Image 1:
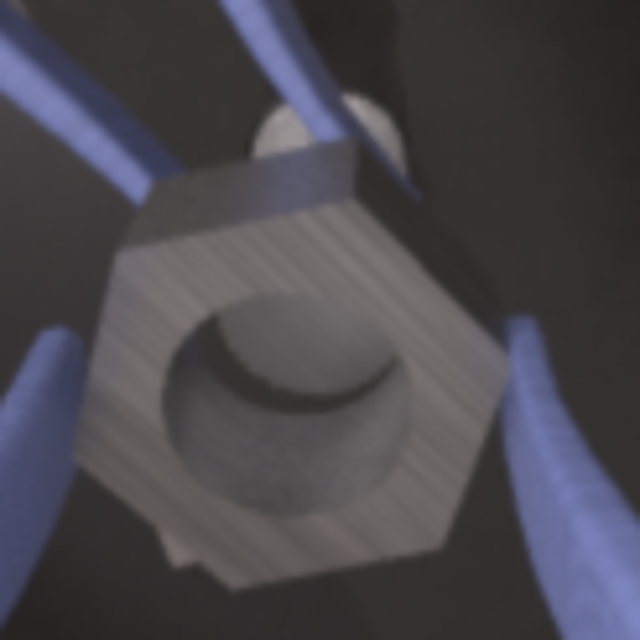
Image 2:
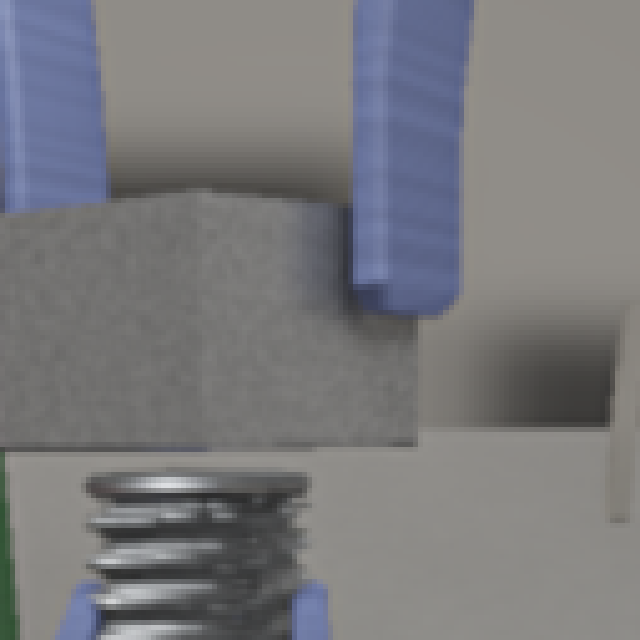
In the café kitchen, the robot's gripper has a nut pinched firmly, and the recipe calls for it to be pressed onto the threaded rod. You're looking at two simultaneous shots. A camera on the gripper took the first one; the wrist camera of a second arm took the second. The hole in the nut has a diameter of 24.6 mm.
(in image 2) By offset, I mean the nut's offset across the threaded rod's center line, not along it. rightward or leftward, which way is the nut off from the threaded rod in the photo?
rightward
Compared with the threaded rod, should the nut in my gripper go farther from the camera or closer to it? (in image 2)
It should go farther from the camera.
